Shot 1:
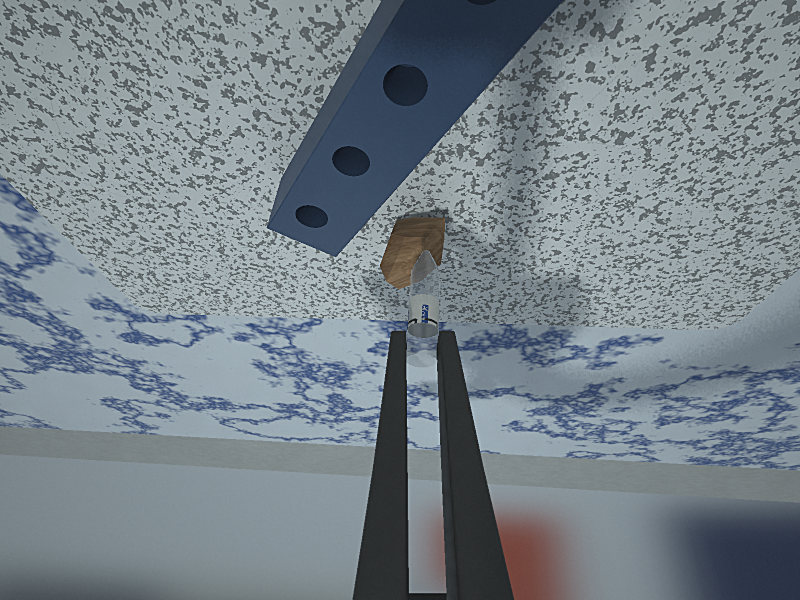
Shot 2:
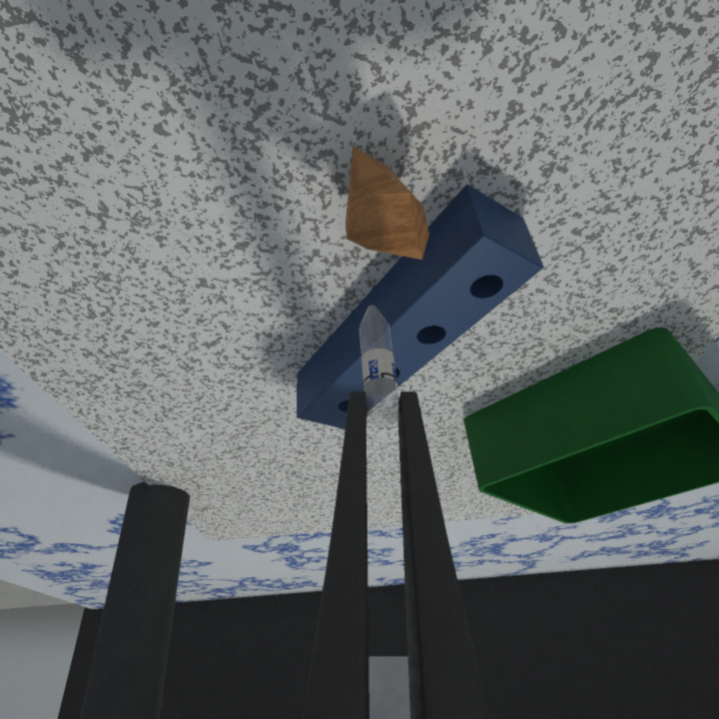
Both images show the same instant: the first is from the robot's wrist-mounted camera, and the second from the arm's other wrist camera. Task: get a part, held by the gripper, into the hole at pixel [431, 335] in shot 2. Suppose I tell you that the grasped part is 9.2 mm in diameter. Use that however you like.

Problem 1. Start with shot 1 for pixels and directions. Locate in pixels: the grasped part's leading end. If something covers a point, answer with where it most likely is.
(426, 252)

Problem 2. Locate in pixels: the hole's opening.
(351, 161)

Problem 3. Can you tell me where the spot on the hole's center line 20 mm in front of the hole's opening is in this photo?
(341, 212)

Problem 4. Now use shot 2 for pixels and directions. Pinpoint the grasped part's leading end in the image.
(372, 307)

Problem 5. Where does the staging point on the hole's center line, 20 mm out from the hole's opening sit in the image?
(440, 379)

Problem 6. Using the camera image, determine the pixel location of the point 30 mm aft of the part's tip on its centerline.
(380, 388)

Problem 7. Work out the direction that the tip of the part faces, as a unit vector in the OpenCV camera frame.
[-0.07, -0.81, 0.59]

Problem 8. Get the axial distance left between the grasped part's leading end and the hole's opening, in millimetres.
10 mm

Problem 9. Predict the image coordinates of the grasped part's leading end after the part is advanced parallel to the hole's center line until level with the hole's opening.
(369, 284)

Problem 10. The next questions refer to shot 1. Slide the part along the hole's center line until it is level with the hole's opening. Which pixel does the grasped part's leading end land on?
(427, 229)

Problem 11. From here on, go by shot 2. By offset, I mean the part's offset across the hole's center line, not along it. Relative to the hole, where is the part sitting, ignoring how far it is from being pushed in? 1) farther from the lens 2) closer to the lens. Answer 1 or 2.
2

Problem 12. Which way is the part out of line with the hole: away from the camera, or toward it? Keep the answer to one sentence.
It is out of line toward the camera.

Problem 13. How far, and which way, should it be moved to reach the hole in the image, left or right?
18 mm right

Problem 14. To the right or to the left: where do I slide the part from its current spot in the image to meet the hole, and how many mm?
To the right, 18 mm

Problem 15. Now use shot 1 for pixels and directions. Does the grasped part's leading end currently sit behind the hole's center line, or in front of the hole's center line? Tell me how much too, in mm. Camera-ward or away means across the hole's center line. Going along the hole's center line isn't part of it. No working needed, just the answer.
Behind, 26 mm

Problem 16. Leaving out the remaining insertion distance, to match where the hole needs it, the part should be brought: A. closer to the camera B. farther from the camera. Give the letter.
A
